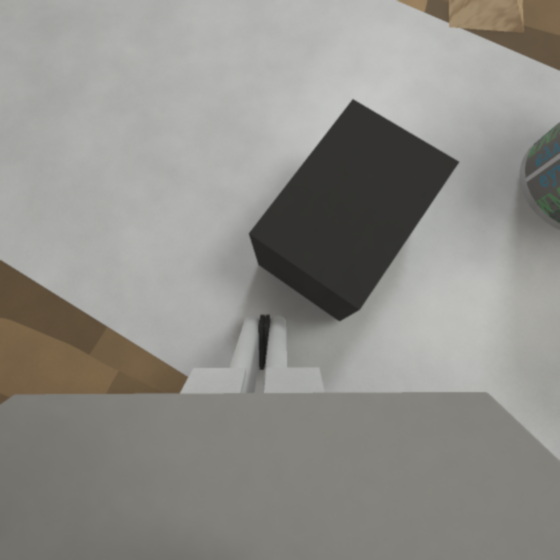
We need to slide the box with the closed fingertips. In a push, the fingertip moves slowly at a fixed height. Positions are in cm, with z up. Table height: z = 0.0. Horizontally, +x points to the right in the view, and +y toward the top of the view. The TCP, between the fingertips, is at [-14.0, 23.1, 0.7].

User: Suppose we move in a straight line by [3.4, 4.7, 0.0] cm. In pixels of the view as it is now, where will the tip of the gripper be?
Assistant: [329, 247]

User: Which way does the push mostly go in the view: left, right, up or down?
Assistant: up

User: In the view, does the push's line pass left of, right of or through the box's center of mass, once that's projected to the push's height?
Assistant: Through it

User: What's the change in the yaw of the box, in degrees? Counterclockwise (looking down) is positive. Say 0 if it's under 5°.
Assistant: 0
